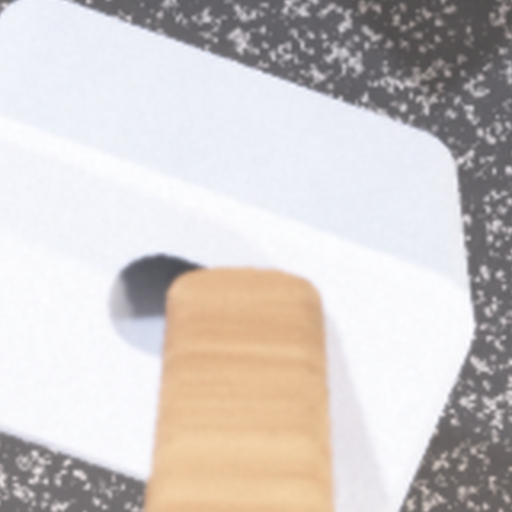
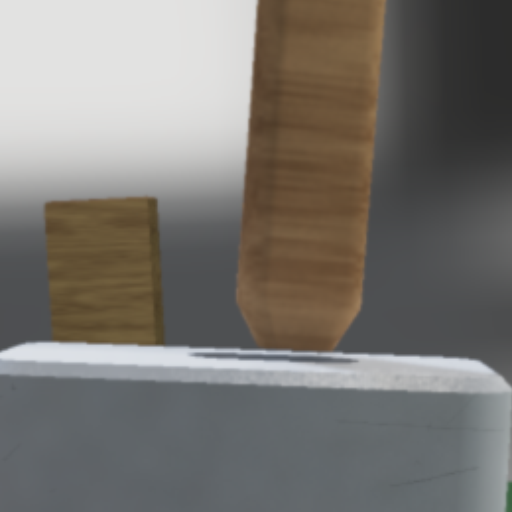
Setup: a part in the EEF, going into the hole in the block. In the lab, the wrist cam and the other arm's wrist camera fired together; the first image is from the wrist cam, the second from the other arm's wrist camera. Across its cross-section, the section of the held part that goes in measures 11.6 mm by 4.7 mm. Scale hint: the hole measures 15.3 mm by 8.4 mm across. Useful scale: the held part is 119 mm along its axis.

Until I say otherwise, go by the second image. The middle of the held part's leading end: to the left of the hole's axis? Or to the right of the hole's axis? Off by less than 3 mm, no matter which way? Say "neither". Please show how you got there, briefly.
Leading end at (295, 349), hole at (273, 357)
Gap along the axis ≈ 0.6 mm
Pushed straight in, it lands at (295, 355)
Its miss has a component of 21.9 px to the right
Scale that way ≈ 11.22 px/mm
Offset = 21.9 / 11.22 = 2.0 mm
Answer: neither
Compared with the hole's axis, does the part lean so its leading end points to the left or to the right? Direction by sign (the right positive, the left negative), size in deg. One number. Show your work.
Leading end at (295, 349)
20 mm back along its center line: (312, 123)
If it were straight, that would be at (304, 122)
The difference has a component of 7.9 px to the right
At about 11.31 px/mm, that's 7.9 / 11.31 = 0.7 mm
Its tail end leans asin(0.7 / 20) = 2° that way, so its leading end points to the left
Answer: -2
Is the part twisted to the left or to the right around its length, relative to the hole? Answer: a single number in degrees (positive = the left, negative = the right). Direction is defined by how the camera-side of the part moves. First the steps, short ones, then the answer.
Across its leading end, its midline runs from (259, 347) to (330, 350)
Matched to the hole, that would run from (257, 346) to (333, 351)
So it's rolled about 19° to the right
Answer: -19
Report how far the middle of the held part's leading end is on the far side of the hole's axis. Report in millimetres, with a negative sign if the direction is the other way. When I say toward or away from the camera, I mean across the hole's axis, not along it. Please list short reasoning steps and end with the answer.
The second image: leading end at (295, 349), hole at (273, 357)
The first image: leading end at (246, 283), hole at (204, 320)
Let g be the gap along the axis, d the offset away from the second image's camera, and s the offset to the right in the second image
s ≈ 1.9 mm
In the second image it looks 0.9 mm out along the axis: 1.0 g + 0.07 d = 0.9
In the first image it looks -3.3 mm out along the axis: 0.36 g - 0.92 d + 0.17 s = -3.3
Solving: g = 0.6 mm, d = 4.2 mm
Answer: +4.2
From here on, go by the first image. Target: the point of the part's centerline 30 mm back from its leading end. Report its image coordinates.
(241, 450)
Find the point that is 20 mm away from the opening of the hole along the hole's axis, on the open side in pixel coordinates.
(186, 426)
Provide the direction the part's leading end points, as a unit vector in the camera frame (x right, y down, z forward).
[0.01, -0.37, 0.93]
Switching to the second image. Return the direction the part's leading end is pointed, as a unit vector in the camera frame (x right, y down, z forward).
[-0.07, 0.99, 0.15]
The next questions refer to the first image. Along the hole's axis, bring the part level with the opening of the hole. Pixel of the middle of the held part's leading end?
(246, 281)
